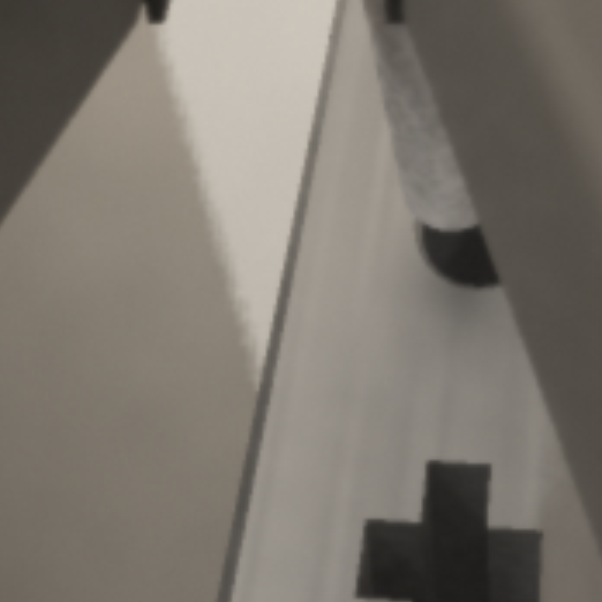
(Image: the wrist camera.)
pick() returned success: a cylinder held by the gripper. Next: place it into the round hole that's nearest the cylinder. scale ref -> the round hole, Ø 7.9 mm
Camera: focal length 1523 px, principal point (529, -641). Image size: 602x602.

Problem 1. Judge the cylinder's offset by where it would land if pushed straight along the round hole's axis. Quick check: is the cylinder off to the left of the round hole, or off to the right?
It's off to the left.
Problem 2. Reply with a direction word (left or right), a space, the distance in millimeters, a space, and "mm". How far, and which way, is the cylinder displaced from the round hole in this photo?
left 1.3 mm
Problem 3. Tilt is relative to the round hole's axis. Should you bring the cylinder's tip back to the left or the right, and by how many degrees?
The left, 5.0°
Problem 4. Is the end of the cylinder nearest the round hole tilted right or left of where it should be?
right
